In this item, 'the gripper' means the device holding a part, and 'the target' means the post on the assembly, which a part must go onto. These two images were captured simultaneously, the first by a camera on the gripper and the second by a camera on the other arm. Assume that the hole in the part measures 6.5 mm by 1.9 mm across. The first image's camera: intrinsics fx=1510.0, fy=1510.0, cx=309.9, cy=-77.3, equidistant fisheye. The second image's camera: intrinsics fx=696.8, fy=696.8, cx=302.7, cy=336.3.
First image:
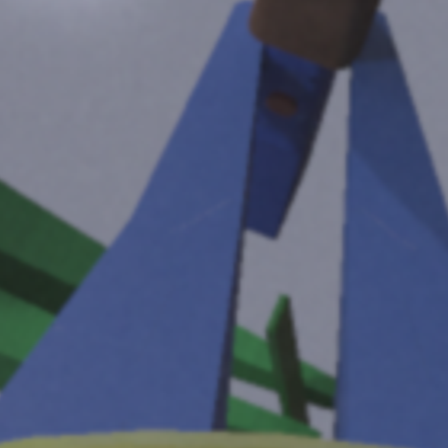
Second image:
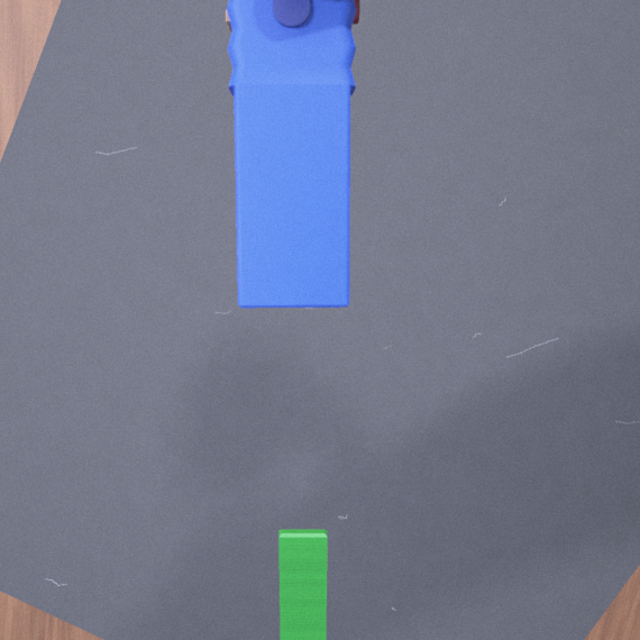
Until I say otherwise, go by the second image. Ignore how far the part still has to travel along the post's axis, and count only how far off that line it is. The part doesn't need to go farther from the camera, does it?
No, it doesn't.
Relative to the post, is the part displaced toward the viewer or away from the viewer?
Away from the viewer
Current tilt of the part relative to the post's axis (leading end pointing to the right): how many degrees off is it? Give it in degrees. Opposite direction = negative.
0
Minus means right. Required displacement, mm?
-1.0 mm
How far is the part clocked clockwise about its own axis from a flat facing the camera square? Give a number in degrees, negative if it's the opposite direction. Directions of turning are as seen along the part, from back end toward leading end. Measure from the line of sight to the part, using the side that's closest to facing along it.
0
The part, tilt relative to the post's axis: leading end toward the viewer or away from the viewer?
toward
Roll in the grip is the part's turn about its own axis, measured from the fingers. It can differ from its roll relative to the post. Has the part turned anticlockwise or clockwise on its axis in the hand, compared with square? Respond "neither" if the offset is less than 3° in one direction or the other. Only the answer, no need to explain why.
clockwise
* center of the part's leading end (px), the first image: (265, 192)
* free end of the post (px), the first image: (277, 311)
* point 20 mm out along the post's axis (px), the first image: (264, 237)
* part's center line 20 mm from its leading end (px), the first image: (289, 107)
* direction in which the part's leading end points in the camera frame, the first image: [-0.15, 0.61, 0.78]
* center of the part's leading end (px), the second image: (293, 304)
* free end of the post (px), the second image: (303, 531)
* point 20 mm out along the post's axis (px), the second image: (303, 385)
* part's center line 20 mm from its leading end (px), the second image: (292, 113)
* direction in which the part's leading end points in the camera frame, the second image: [0.01, 0.99, 0.16]
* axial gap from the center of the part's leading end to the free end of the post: 29.5 mm
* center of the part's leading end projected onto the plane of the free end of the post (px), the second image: (295, 527)
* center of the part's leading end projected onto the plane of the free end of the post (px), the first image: (284, 306)
